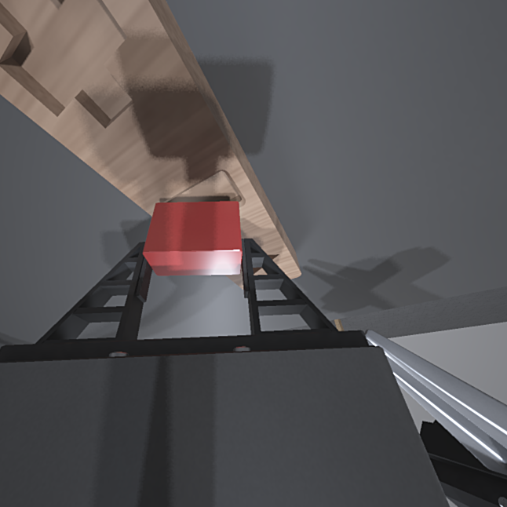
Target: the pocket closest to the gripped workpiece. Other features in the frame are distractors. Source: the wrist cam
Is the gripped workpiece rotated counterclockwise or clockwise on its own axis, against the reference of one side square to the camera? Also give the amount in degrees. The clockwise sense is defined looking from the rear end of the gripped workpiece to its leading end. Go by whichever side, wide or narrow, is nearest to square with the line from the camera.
counterclockwise, 11°

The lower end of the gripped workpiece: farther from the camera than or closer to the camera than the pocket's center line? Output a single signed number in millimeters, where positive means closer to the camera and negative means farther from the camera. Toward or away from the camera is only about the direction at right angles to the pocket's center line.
0.1

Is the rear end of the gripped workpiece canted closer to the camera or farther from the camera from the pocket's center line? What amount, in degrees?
farther, 1°

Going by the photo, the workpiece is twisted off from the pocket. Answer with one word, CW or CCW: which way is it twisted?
CW

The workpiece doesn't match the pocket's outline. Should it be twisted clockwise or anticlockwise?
anticlockwise

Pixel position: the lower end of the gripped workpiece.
(199, 216)

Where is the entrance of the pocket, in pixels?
(200, 205)

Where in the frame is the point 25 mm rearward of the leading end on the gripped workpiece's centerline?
(196, 256)

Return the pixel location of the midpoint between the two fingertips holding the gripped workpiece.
(197, 244)

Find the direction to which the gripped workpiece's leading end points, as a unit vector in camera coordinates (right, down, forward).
[-0.02, -0.85, 0.53]

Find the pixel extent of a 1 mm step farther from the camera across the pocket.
1.4

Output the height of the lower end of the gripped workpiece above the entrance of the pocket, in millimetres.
8.4 mm

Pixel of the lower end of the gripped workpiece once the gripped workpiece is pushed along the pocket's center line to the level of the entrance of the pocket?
(200, 205)

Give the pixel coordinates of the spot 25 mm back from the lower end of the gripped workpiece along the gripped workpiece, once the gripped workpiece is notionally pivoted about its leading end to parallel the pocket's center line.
(197, 255)
